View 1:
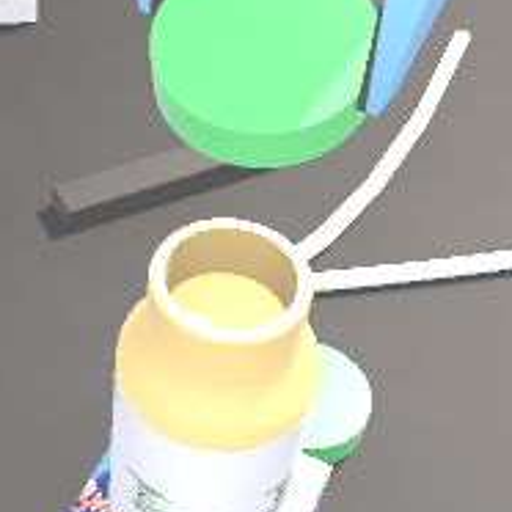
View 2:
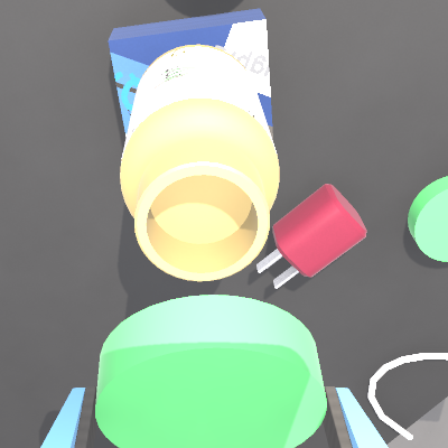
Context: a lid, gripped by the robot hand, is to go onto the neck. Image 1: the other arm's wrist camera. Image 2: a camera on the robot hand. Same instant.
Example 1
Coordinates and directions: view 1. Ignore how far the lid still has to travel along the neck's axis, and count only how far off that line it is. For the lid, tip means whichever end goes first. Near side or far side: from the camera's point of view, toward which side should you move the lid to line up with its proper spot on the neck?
Near side
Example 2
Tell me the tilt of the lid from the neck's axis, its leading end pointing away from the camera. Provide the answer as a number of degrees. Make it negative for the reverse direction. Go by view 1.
14
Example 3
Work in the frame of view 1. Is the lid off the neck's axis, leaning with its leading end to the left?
No
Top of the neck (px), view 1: [231, 276]
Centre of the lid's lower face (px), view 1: [264, 75]
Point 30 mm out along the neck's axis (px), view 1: [245, 184]
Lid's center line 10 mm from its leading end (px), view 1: [264, 43]
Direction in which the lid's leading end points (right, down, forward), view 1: [0.10, 0.47, 0.88]
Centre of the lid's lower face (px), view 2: [208, 363]
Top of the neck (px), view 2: [202, 226]
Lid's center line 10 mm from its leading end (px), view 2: [210, 409]
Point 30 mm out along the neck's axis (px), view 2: [205, 287]
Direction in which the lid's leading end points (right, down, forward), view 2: [-0.02, -0.72, 0.69]
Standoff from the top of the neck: 58.5 mm
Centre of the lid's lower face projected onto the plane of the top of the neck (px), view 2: [201, 222]
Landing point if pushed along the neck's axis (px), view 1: [232, 273]
